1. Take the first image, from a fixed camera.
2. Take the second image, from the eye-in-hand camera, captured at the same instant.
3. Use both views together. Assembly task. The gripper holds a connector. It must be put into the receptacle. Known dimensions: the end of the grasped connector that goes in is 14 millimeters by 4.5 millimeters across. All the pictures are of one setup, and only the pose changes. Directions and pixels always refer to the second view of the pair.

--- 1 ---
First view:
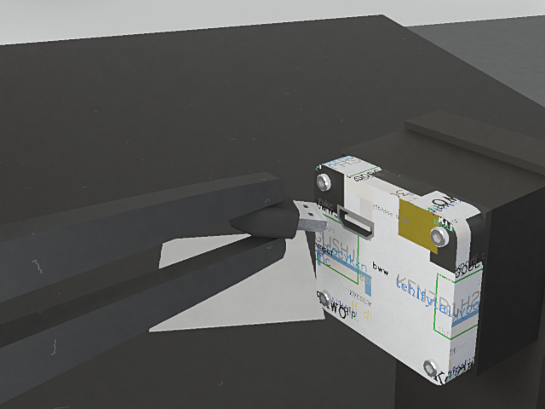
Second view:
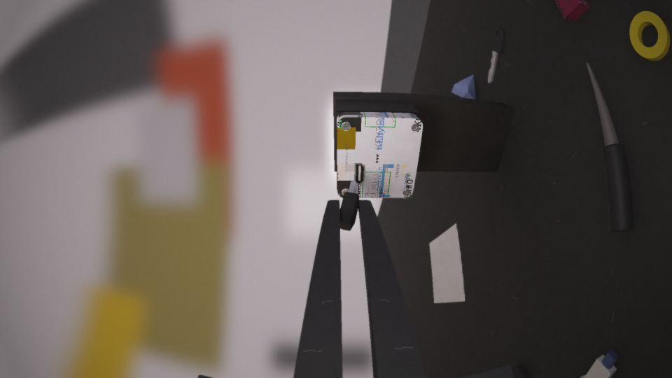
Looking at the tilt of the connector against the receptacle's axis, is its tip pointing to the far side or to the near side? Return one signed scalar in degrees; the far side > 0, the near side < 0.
-22.5
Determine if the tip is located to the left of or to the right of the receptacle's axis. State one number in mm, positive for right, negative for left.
-4
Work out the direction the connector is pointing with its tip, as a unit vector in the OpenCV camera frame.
[0.23, -0.82, 0.52]
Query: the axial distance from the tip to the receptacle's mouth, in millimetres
11

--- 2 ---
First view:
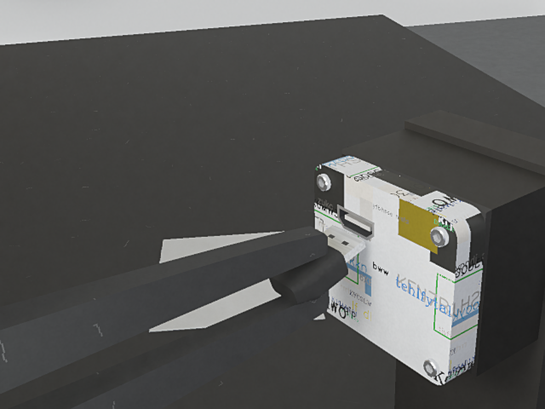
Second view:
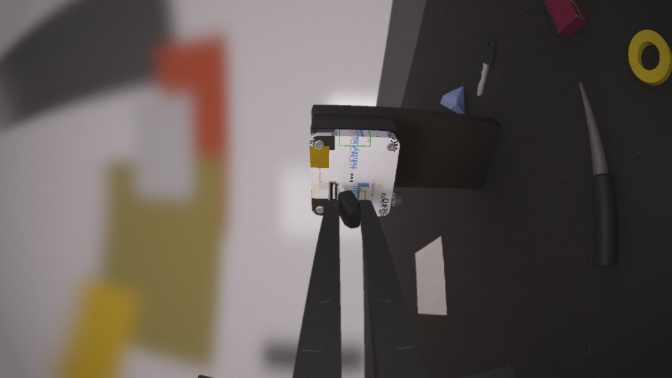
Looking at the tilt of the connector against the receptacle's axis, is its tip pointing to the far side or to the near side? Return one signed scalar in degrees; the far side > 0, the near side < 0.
0.9
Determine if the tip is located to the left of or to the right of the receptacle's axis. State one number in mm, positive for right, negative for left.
4
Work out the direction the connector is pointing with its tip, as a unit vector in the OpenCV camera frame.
[-0.29, -0.51, 0.81]
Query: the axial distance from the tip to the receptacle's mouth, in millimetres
2

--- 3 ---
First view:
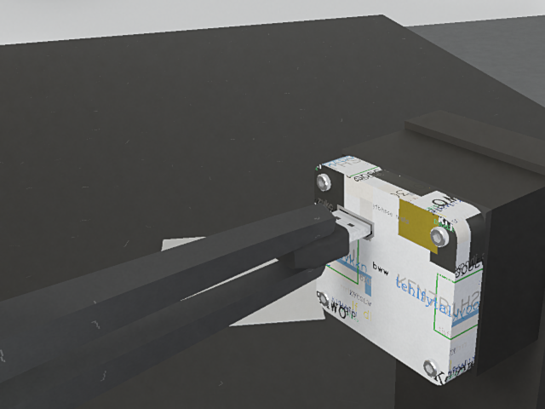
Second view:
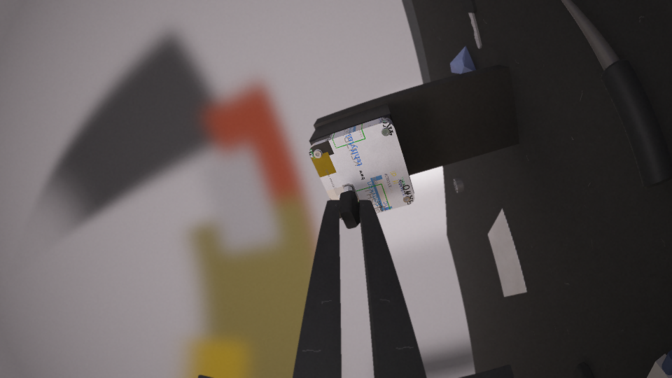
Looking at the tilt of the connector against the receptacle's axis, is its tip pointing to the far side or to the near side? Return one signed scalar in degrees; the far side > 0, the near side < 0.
0.1
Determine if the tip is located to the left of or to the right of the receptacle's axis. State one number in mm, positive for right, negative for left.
0
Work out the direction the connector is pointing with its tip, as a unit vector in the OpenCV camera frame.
[0.10, -0.51, 0.85]
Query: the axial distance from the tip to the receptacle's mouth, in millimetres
0
